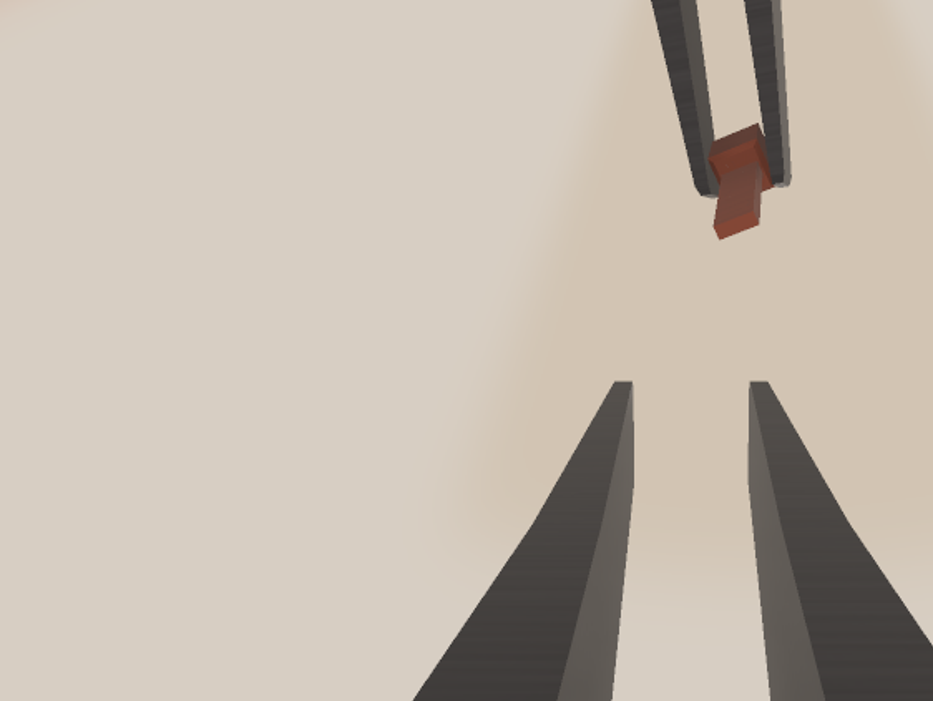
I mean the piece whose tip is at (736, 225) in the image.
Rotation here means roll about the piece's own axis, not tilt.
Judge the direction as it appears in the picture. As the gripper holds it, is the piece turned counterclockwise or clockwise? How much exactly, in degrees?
counterclockwise, 13 deg
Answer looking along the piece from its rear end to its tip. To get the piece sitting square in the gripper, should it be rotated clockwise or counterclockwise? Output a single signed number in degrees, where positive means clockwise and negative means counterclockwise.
-13
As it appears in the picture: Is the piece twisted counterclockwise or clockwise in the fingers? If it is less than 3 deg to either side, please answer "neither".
counterclockwise
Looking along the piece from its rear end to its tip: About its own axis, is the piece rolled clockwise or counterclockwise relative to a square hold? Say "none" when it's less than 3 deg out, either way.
clockwise
